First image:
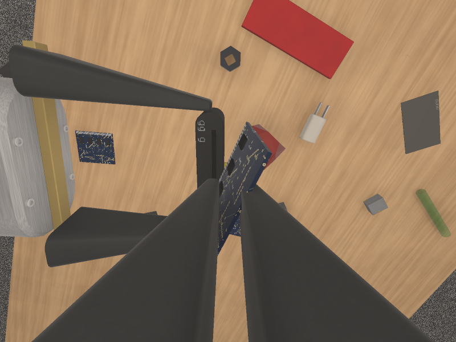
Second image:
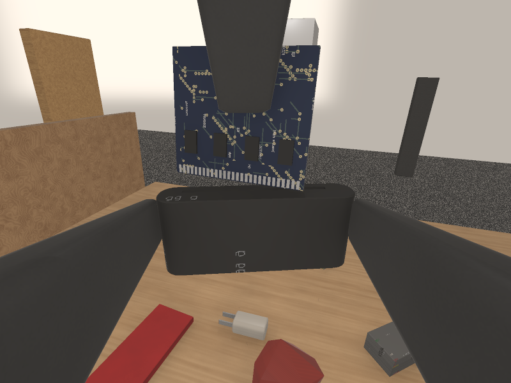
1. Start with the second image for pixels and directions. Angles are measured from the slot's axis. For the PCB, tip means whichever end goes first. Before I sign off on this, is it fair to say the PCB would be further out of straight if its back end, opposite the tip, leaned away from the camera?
Yes
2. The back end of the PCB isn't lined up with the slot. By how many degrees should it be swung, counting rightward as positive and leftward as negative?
-3°
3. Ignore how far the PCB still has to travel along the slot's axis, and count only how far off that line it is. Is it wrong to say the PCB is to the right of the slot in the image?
Yes
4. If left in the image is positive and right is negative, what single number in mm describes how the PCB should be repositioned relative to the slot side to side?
-8.0 mm
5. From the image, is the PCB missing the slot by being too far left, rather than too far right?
Yes
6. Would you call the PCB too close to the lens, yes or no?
No
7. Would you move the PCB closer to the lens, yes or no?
Yes
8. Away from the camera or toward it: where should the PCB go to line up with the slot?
Toward it
